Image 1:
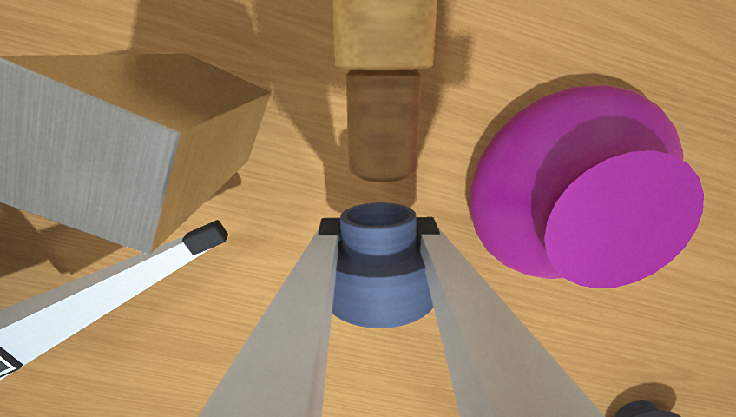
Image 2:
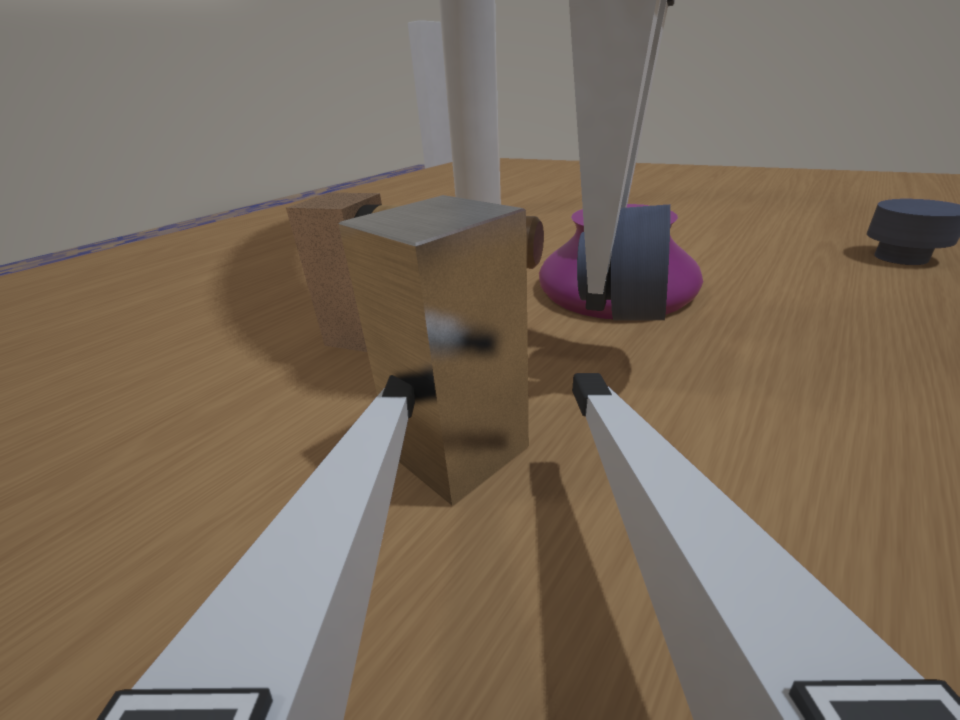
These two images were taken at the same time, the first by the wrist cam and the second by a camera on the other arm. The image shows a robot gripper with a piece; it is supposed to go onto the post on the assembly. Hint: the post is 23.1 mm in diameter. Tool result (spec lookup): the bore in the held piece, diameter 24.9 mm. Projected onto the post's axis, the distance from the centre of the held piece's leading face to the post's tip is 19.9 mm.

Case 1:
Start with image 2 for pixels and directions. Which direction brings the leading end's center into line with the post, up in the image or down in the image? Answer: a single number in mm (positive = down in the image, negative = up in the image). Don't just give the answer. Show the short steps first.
Leading end at (582, 266), post at (538, 243)
Gap along the axis ≈ 19.9 mm
Pushed straight on, it lands at (538, 263)
Its miss has a component of 20.7 px down in the image
Scale that way ≈ 2.26 px/mm
Offset = 20.7 / 2.26 = 9.2 mm
=> -9.2
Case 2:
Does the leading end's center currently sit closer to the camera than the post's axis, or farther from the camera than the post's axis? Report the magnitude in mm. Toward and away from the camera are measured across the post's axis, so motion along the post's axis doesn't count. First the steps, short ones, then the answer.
Image 2: leading end at (582, 266), post at (538, 243)
Image 1: leading end at (377, 214), post at (382, 172)
Let g be the gap along the axis, d the offset away from image 2's camera, and s the offset downward in image 2
s ≈ 9.1 mm
In image 2 it looks 19.9 mm out along the axis: 0.97 g + 0.24 d - 0.01 s = 19.9
In image 1 it looks -1.4 mm across the axis (right is positive): 0.92 d - 0.38 s = -1.4
Solving: g = 20.1 mm, d = 2.2 mm
=> 2.2 mm farther
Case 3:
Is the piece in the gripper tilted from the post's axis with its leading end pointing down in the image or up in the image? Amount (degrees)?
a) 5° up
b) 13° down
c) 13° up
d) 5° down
d
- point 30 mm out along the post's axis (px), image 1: (381, 248)
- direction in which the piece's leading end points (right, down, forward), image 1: [-0.04, -0.95, -0.32]
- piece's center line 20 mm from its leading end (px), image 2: (629, 265)
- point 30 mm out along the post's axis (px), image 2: (607, 246)
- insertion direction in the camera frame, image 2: [-0.93, -0.13, 0.33]
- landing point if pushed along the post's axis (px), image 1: (378, 164)
